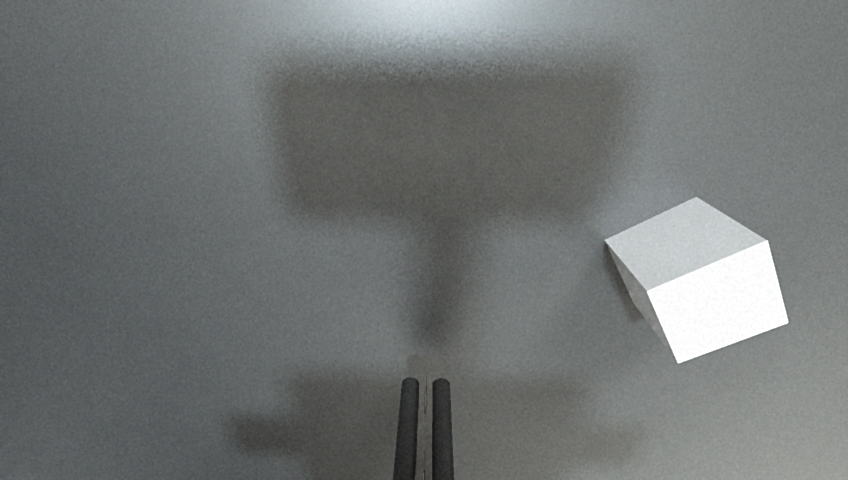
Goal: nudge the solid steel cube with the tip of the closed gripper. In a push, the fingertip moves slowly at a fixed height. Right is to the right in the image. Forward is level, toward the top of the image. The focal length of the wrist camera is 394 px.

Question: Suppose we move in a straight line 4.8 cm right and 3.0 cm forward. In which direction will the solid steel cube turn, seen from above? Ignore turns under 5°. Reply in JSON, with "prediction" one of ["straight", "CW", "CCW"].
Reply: {"prediction": "straight"}
